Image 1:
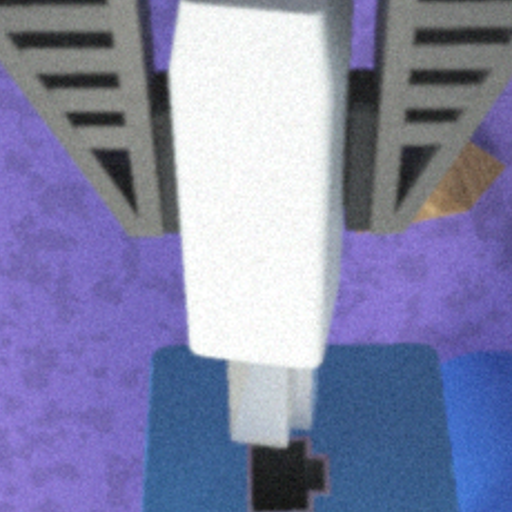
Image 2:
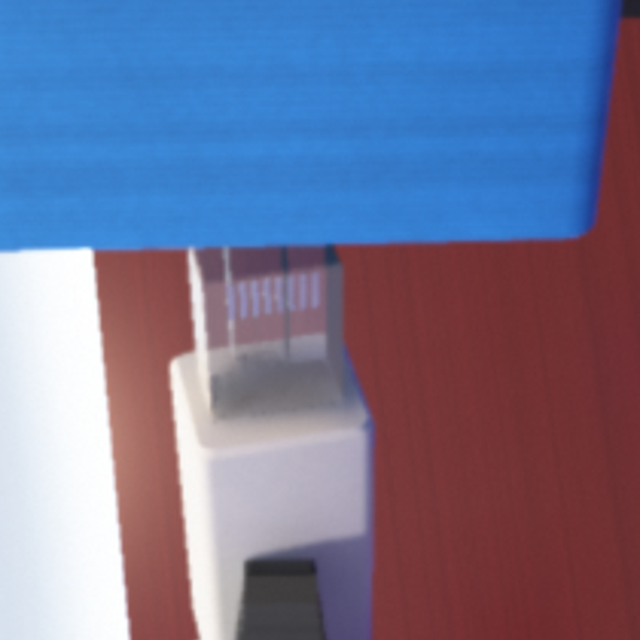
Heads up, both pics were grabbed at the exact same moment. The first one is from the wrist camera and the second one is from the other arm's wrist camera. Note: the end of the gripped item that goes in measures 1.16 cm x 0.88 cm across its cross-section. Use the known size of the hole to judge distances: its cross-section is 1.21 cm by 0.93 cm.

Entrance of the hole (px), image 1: (279, 475)
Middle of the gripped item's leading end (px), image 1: (267, 410)
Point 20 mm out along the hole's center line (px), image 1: (279, 359)
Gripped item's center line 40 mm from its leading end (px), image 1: (265, 111)
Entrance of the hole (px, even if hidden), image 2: (256, 116)
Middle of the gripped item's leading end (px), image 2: (264, 249)
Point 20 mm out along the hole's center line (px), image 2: (265, 320)
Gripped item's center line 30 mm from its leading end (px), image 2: (275, 510)
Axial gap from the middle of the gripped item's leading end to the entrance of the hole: 11.6 mm
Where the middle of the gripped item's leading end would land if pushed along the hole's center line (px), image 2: (259, 126)
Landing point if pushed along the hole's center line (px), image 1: (268, 474)
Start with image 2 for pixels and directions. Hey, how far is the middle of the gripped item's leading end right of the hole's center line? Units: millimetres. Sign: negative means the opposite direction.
0.2
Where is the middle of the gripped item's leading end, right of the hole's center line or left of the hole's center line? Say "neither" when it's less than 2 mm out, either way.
neither
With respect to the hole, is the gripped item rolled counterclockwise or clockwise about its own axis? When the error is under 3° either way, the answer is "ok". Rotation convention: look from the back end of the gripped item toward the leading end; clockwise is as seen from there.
Clockwise
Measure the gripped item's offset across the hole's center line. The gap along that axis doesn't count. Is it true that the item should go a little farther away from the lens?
Yes
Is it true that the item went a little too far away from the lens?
No
